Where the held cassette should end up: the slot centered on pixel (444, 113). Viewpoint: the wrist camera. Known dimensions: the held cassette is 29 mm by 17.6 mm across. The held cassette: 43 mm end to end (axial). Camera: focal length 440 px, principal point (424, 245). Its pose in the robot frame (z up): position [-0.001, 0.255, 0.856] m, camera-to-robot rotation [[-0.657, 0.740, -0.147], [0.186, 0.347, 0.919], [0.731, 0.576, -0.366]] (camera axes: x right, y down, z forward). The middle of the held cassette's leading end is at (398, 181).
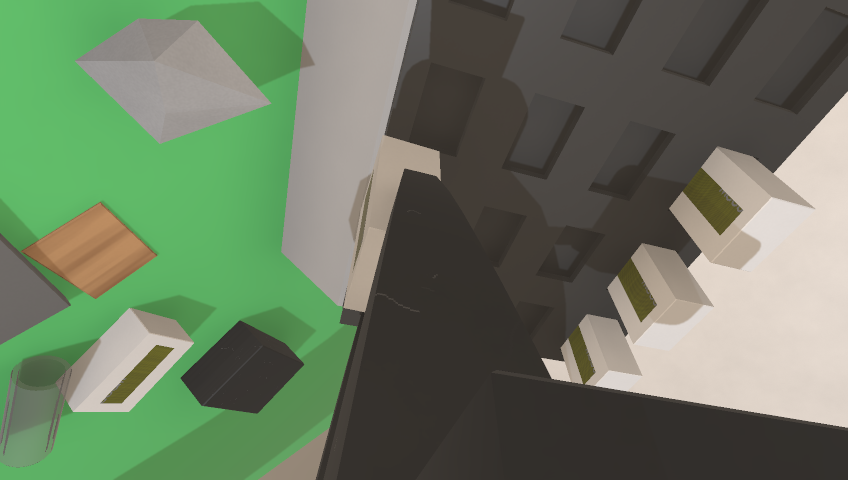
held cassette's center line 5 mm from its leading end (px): (397, 190)
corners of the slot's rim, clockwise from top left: (431, 62), (485, 78), (456, 157), (407, 144)
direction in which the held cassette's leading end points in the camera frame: [0.00, -0.67, 0.74]
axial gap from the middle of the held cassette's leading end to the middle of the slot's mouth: 27.1 mm
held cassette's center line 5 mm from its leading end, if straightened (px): (397, 190)
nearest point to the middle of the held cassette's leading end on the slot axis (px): (449, 149)
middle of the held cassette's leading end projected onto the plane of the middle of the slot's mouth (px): (400, 142)

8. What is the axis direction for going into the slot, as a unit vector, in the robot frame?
[-0.58, 0.48, -0.66]

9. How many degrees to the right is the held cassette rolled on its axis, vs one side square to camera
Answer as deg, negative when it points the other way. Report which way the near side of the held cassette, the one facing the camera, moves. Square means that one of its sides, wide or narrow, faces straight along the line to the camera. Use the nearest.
+12

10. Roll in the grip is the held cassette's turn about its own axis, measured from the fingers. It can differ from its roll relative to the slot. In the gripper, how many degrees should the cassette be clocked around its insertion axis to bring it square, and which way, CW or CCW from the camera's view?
2° CCW

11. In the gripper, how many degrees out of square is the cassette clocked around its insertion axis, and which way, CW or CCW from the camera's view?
2° CW

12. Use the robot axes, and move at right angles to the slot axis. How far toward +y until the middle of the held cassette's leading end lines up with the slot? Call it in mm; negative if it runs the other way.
-6.4

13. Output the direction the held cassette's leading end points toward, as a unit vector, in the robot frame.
[-0.60, 0.45, -0.66]

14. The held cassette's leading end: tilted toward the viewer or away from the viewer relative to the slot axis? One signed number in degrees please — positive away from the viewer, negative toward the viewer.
-2

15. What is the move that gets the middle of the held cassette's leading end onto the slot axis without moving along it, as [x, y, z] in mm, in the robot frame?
[-15.7, -6.4, 9.1]

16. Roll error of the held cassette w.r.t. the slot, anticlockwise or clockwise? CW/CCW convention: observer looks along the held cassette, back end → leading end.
clockwise

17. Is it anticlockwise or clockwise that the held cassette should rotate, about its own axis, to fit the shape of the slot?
anticlockwise

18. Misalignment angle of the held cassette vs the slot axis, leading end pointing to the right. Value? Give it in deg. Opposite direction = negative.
+1

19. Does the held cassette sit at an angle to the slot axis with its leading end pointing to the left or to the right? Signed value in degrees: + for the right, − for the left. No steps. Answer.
+1

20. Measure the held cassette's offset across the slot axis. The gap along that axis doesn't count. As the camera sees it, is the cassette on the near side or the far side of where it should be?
the far side
